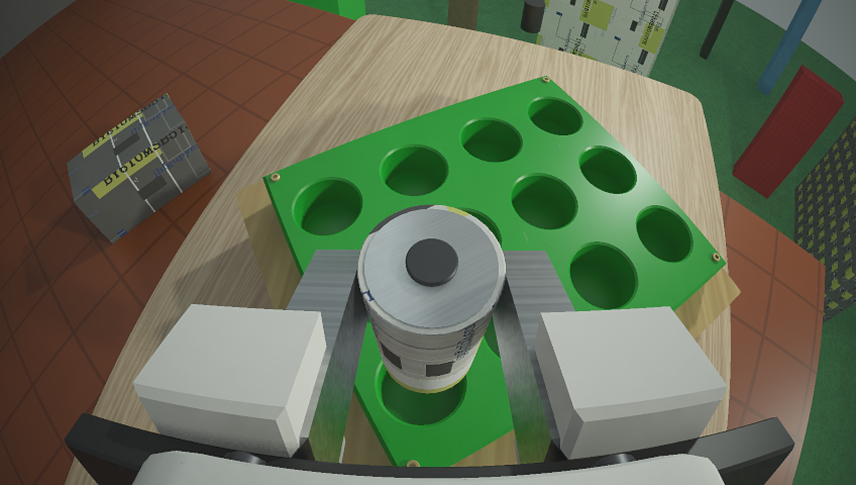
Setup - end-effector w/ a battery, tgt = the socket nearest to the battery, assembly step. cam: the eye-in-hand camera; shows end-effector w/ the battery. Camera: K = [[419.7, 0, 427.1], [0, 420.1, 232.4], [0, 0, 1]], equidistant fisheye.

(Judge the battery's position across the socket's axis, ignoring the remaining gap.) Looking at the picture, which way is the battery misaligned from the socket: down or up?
Up

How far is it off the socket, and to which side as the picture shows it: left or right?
2 mm to the right
